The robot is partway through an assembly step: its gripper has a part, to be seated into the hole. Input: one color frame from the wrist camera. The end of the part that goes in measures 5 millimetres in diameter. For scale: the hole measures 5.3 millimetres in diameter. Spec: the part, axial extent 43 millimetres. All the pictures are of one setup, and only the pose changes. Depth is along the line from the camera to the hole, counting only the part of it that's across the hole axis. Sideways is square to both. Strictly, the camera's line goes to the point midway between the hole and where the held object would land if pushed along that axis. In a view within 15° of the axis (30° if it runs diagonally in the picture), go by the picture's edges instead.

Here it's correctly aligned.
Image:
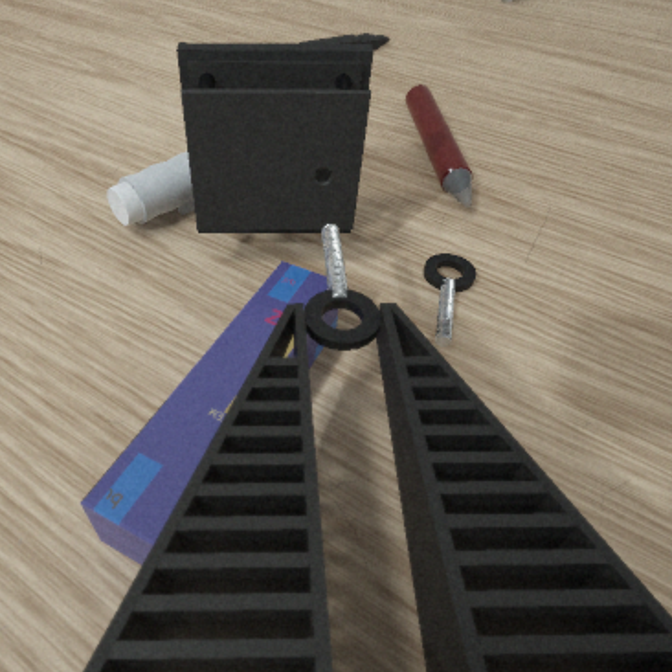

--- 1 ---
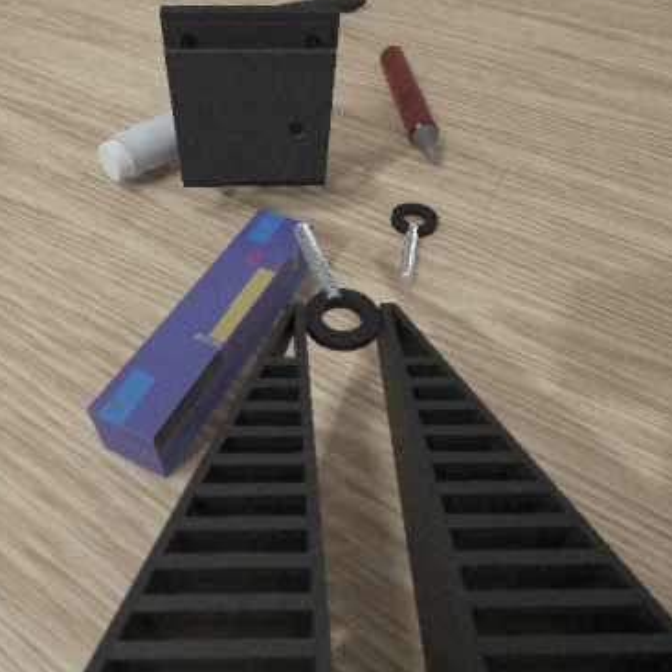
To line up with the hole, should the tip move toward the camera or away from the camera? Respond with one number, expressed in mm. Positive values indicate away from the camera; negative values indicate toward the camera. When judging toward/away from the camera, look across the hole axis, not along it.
2.7

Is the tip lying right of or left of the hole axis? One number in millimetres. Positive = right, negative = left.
-1.2

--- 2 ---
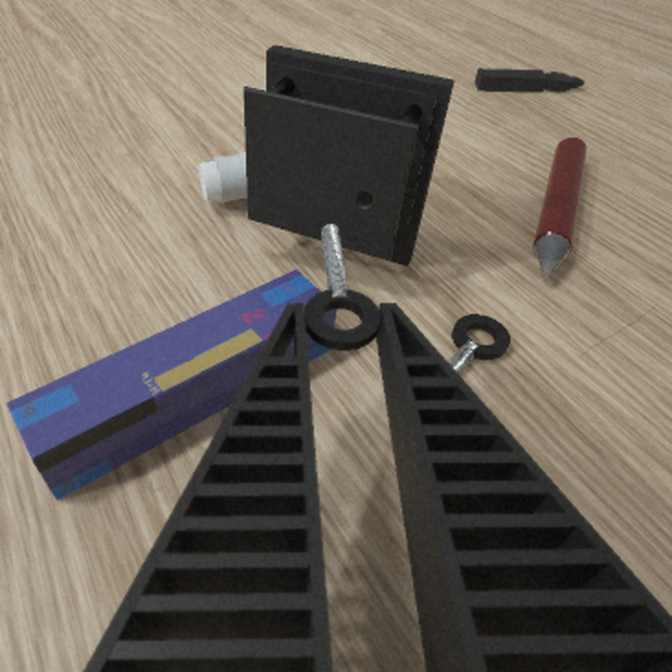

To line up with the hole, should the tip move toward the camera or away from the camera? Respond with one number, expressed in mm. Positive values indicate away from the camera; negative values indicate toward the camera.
3.1

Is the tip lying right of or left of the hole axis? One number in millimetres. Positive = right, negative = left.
-3.0

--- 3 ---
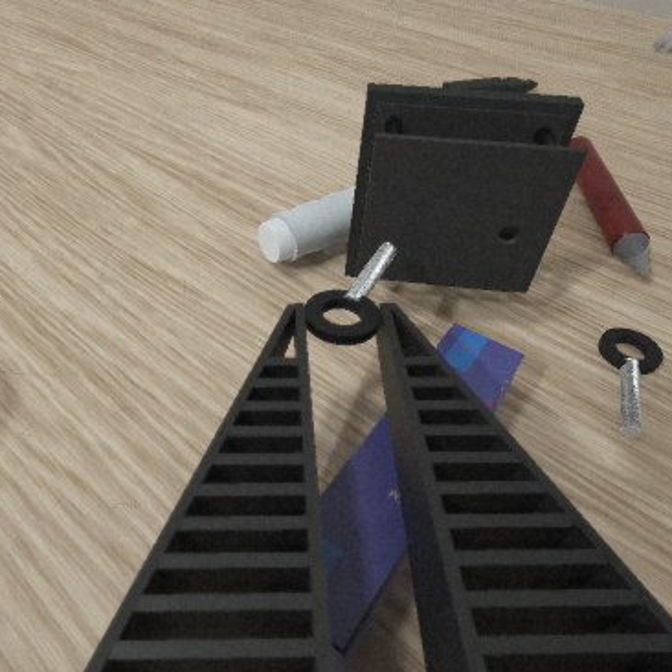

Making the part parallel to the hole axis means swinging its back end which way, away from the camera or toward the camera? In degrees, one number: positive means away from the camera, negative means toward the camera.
11

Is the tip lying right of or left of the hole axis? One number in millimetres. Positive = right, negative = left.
-32.5

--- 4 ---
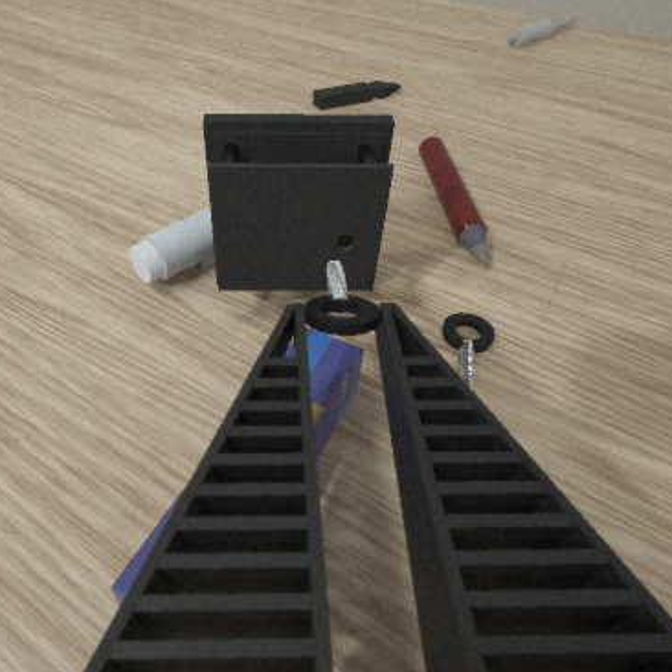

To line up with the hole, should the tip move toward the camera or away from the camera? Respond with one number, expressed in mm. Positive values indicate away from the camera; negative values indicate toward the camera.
4.1

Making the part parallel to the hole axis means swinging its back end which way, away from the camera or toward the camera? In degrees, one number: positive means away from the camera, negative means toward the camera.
20

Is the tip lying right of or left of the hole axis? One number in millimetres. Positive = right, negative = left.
-4.1

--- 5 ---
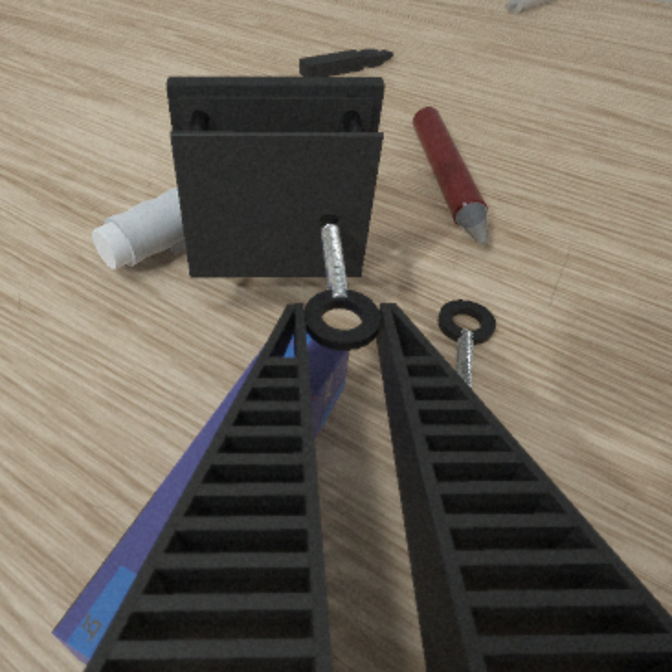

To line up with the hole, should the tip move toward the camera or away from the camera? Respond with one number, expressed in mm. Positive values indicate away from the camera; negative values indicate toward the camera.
0.0

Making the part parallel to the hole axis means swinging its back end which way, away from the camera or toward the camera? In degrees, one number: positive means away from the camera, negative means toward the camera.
0

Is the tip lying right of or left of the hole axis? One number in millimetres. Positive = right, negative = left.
0.0

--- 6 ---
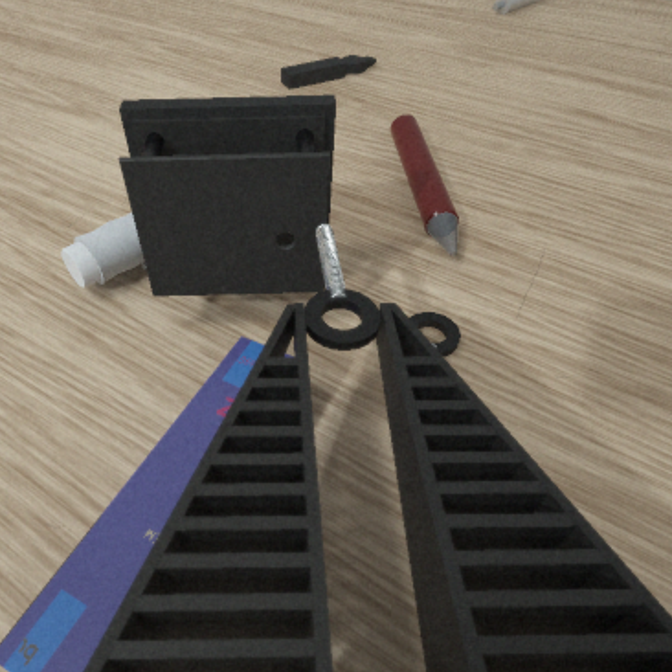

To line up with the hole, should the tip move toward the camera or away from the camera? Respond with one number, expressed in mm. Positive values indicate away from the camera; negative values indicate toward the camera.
3.0

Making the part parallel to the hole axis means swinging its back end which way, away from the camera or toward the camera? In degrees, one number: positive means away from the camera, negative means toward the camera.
0

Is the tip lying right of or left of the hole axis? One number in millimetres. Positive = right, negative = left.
11.0

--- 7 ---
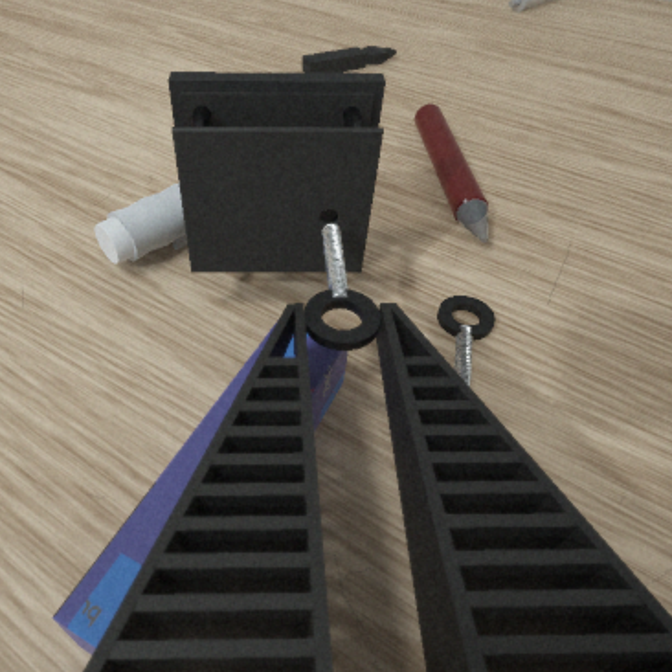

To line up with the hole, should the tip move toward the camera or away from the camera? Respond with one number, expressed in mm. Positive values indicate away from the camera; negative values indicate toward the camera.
0.0

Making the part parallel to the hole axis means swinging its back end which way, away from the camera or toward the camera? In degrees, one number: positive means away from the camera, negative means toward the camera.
0

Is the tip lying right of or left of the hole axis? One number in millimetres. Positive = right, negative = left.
0.0
